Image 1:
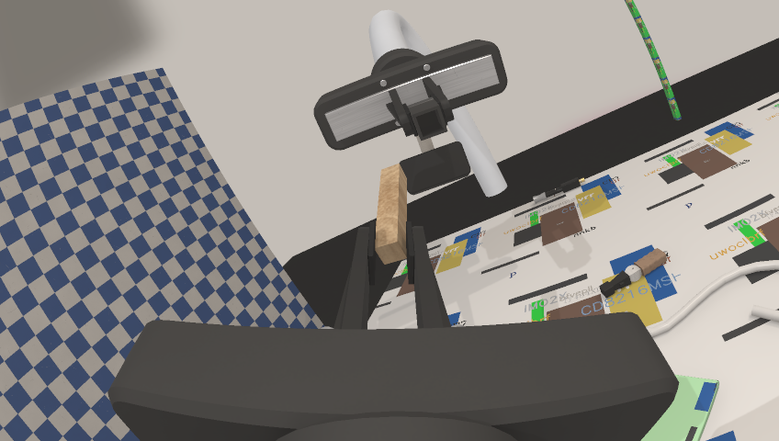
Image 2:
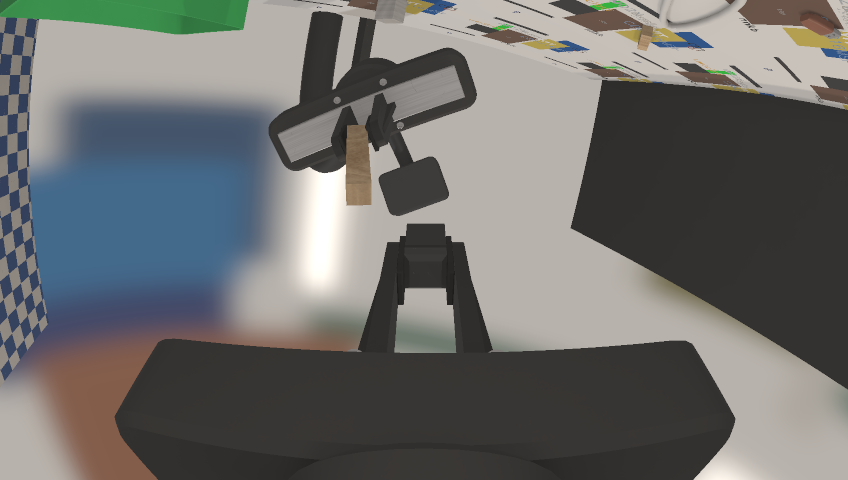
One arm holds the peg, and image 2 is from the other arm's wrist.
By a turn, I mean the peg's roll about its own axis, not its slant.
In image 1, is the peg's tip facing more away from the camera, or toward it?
away
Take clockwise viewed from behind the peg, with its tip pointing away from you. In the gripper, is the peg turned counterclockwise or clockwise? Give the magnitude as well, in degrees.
counterclockwise, 23.1 degrees
